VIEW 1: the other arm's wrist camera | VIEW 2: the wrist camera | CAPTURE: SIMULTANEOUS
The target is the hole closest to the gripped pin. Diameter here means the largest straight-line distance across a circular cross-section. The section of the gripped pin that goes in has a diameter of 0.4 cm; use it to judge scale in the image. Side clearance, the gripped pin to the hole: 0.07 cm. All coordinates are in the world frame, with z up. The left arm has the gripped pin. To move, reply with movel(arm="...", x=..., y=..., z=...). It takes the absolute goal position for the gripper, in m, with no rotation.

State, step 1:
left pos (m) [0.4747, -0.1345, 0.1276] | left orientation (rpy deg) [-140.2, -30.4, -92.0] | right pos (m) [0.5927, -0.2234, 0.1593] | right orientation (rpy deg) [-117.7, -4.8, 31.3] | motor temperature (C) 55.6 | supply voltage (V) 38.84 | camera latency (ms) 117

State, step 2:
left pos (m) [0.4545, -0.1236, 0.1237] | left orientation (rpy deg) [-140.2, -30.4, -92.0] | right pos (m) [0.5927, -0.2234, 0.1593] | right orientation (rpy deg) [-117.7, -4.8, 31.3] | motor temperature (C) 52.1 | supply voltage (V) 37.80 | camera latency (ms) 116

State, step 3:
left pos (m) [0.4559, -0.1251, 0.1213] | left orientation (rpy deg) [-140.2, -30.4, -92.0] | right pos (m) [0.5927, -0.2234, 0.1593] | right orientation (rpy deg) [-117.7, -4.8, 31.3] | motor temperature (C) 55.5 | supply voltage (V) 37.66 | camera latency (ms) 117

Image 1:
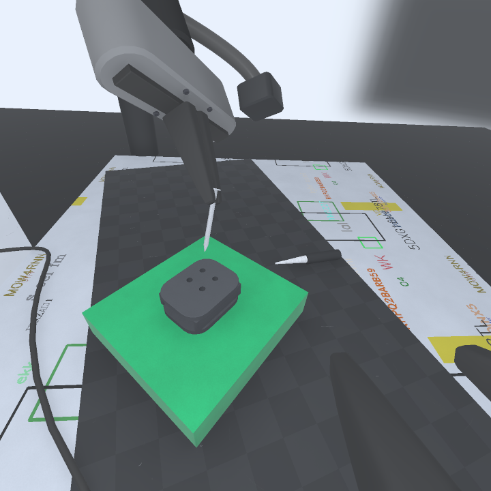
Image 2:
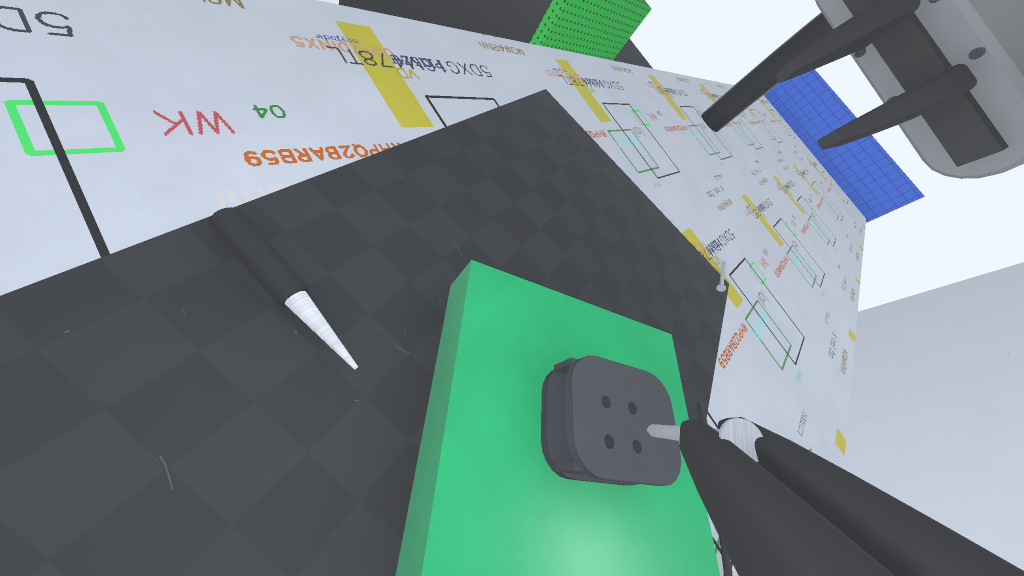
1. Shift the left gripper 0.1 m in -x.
movel(arm="left", x=0.3559, y=-0.1251, z=0.1213)
